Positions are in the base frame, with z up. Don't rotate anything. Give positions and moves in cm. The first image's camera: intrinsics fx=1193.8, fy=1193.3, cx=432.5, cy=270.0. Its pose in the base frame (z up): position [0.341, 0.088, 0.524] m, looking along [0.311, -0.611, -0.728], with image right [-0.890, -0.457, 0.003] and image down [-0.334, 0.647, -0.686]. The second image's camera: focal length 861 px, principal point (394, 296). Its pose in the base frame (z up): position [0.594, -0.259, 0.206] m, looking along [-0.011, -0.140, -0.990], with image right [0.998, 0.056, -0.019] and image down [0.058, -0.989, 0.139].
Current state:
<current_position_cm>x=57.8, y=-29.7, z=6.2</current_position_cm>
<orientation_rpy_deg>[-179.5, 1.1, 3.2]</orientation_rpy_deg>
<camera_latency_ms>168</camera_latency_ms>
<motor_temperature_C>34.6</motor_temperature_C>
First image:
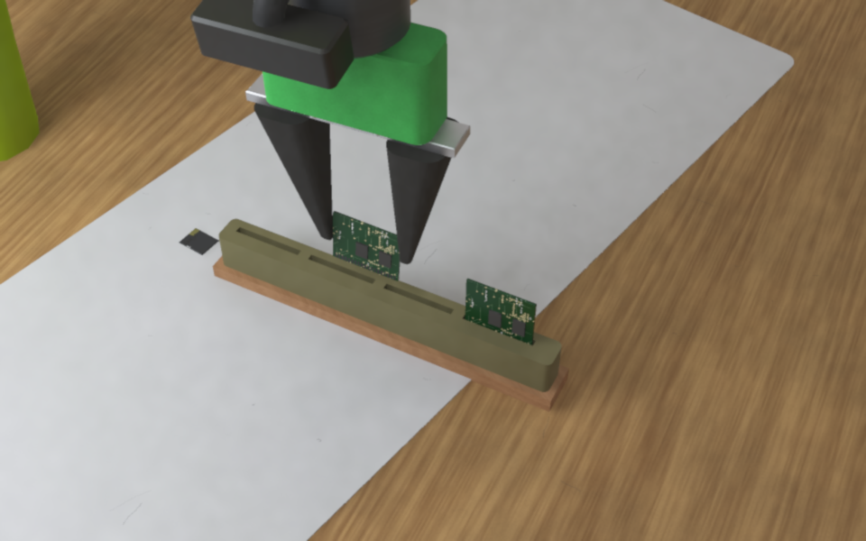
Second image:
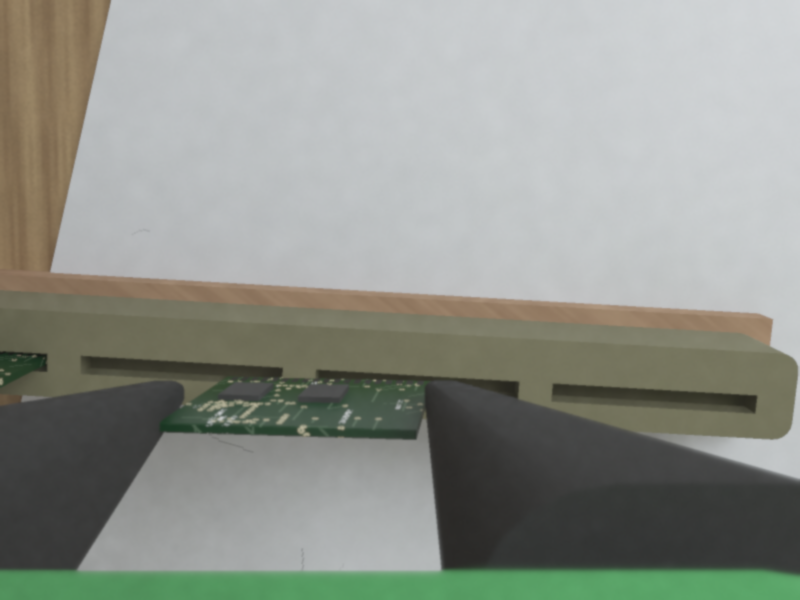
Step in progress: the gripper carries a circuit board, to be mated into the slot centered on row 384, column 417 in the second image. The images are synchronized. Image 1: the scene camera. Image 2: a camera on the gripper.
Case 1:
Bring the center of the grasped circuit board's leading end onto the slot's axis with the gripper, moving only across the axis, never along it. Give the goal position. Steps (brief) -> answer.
Now at x=57.8, y=-29.7, z=6.2
Move by x=1.7, y=-0.2, z=0.0
x: 57.8 + 1.7 = 59.5
y: -29.7 - 0.2 = -29.9
z: 6.2 + 0.0 = 6.2
So: x=59.5, y=-29.9, z=6.2
